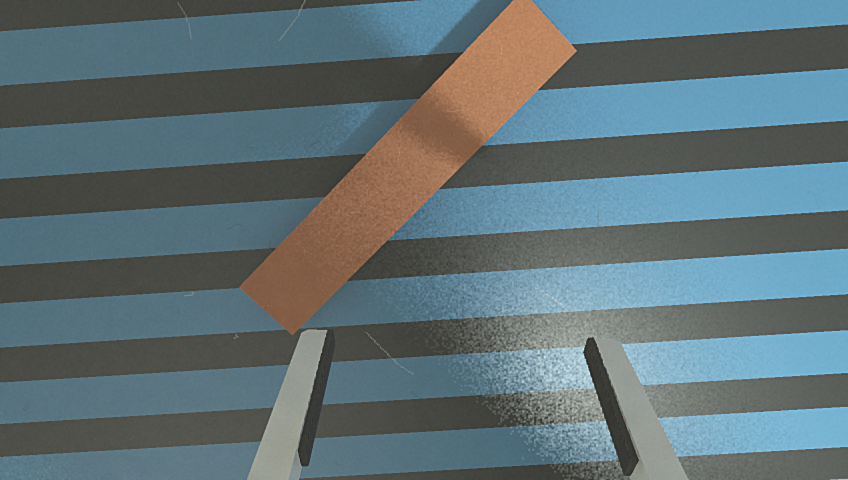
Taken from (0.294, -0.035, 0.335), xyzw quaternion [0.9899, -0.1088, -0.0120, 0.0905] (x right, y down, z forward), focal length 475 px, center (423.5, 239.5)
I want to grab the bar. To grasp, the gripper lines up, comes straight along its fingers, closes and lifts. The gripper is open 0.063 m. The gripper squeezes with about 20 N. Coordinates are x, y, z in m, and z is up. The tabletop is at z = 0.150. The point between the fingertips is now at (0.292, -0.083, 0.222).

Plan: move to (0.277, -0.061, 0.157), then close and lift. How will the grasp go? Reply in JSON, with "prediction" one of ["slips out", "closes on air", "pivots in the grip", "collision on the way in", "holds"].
{"prediction": "collision on the way in"}
